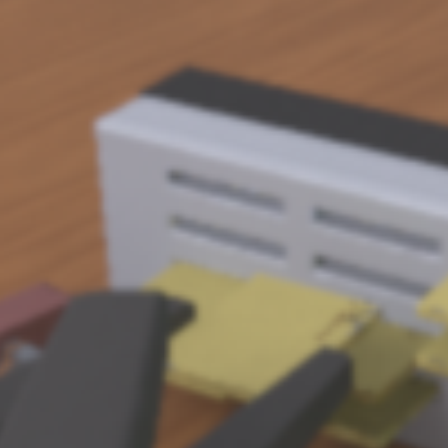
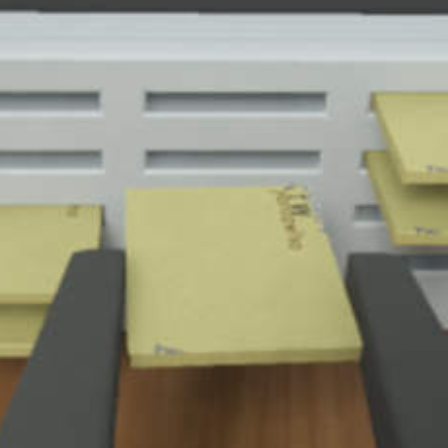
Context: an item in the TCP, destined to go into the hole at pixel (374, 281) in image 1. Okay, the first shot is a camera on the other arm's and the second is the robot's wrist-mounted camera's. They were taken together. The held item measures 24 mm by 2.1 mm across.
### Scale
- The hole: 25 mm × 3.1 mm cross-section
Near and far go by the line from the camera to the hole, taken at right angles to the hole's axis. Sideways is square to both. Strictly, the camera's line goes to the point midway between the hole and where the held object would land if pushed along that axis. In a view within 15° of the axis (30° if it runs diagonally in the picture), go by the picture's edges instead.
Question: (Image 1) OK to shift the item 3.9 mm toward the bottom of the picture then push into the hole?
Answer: Yes. It's already straight, so go ahead.
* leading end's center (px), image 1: (320,294)
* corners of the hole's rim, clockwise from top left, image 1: (313,256), (438,291), (438,306), (313,271)
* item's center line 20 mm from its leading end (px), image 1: (254,348)
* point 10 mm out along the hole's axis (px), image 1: (343,306)
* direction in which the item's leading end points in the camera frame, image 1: [0.47, -0.38, 0.80]
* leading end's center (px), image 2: (217,193)
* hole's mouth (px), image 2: (233,161)
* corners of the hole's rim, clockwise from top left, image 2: (145,152), (321,152), (319,171), (145,171)
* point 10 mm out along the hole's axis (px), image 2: (238,199)
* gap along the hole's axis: 12.4 mm
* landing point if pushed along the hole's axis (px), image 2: (212,146)
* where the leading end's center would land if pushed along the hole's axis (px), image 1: (359,263)

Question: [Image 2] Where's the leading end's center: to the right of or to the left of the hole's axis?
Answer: left

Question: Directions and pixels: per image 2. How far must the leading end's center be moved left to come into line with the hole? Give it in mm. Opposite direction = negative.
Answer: -2.6
